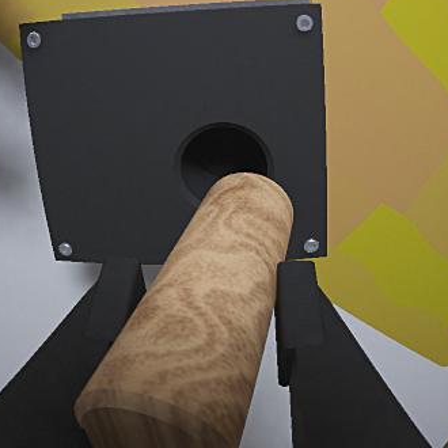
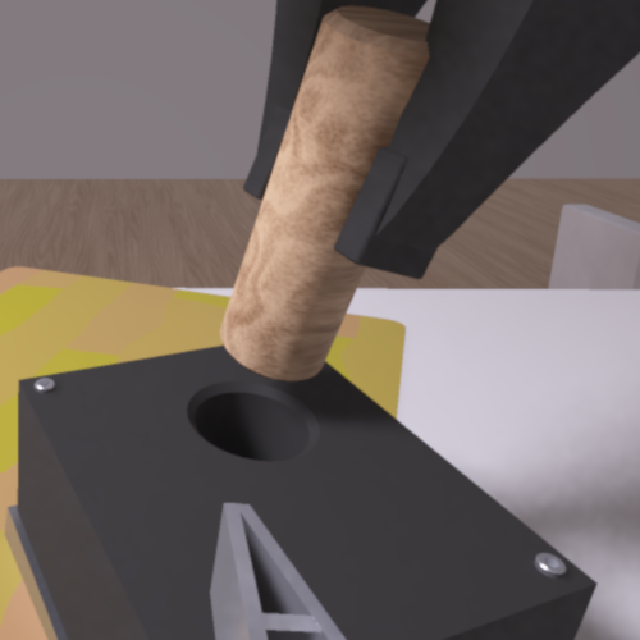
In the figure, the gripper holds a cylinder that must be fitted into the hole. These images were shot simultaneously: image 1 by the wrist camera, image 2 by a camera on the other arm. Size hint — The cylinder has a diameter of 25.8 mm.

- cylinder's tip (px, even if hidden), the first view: [249, 210]
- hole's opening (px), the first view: [223, 170]
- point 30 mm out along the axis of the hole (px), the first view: [218, 211]
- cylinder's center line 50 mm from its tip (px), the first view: [202, 324]
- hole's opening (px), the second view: [252, 418]
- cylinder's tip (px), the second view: [269, 349]
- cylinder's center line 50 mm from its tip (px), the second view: [337, 172]
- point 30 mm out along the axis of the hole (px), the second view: [269, 308]
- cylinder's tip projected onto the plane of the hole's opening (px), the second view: [262, 395]
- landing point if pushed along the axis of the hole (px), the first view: [249, 192]
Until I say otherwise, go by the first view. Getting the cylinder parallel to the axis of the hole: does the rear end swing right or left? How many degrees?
right, 11°
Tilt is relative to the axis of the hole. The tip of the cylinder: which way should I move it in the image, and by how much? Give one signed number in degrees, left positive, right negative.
11°
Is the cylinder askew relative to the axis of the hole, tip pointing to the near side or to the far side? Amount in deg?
near side, 4°
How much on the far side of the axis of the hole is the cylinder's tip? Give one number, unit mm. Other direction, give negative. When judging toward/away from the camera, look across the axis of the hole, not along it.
6.9
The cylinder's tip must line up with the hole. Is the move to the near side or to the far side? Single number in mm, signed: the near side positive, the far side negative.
6.9
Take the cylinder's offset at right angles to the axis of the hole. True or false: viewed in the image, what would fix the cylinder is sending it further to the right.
False
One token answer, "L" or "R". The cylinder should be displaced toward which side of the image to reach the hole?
L
